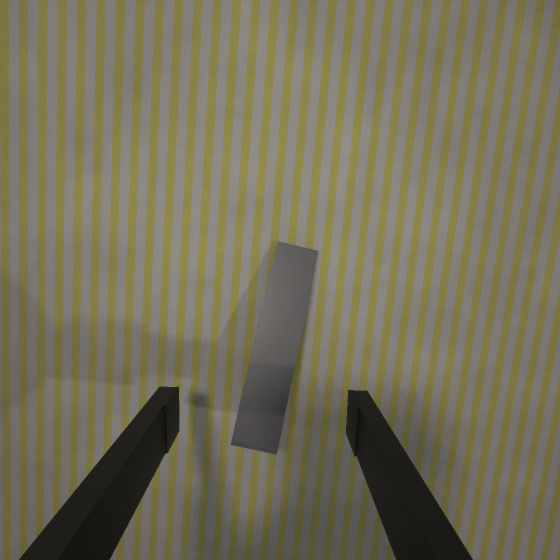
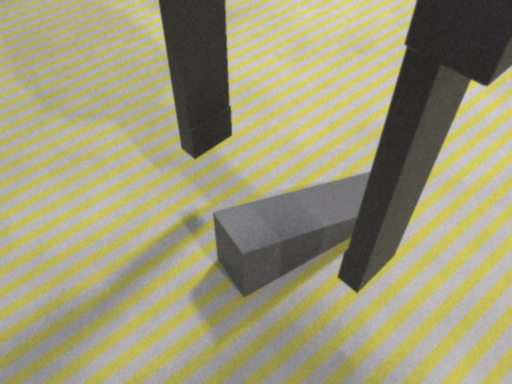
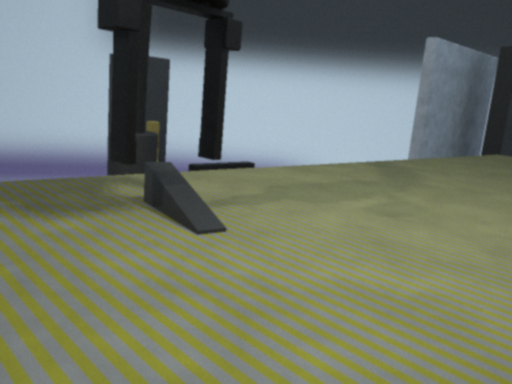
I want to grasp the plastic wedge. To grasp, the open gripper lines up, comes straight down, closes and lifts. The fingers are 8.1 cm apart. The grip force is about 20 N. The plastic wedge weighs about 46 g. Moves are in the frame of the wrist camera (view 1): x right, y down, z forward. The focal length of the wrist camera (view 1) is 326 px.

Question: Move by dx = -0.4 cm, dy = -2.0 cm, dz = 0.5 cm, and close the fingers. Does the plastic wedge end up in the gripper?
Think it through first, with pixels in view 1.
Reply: Open fingertips: (174, 365) and (337, 368)
Their height above the table: 3.4 cm
Way in: clear.
Between the pads: nothing. They close 0.7 cm short of it.
Answer: No.

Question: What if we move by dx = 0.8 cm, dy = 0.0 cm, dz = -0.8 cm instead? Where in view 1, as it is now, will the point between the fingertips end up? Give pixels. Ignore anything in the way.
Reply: (280, 417)

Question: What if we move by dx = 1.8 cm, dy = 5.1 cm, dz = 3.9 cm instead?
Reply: (297, 468)

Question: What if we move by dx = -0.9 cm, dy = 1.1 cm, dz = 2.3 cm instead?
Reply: (249, 413)

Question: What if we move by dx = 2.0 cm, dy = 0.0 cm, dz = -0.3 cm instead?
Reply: (305, 412)

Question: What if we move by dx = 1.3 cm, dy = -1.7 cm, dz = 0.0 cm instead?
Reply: (289, 375)
